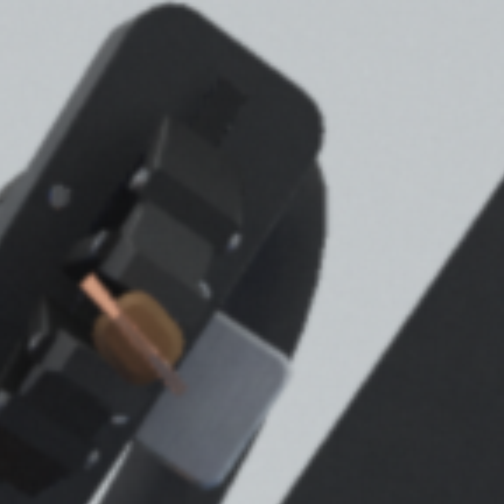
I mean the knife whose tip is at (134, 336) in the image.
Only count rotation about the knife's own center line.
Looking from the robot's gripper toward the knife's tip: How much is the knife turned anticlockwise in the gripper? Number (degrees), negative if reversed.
15.5
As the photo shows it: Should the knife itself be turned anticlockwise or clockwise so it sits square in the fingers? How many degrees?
15.5° anticlockwise
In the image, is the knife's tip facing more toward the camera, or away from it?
Toward
